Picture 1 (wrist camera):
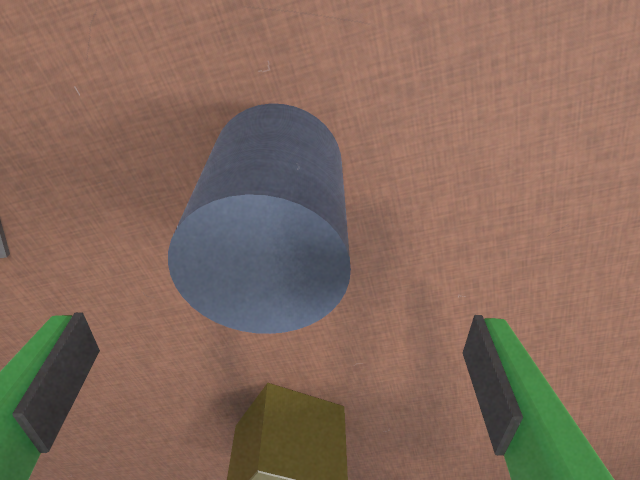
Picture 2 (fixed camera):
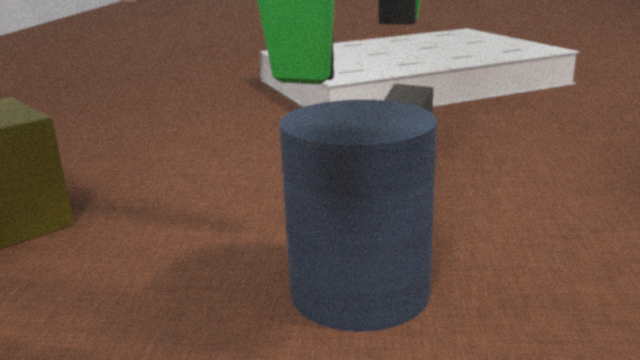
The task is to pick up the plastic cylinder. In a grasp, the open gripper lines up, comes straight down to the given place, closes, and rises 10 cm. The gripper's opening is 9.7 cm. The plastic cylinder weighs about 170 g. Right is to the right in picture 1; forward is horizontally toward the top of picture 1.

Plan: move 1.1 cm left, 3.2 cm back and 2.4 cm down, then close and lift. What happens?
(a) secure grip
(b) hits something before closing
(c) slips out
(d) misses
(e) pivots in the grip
d

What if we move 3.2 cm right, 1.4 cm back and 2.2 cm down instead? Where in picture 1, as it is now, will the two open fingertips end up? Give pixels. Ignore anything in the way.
(236, 307) and (542, 309)

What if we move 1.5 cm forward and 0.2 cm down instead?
(78, 280) and (479, 283)

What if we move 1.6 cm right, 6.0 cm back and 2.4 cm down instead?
(208, 390) and (461, 392)

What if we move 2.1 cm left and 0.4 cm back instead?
(16, 340) and (384, 342)
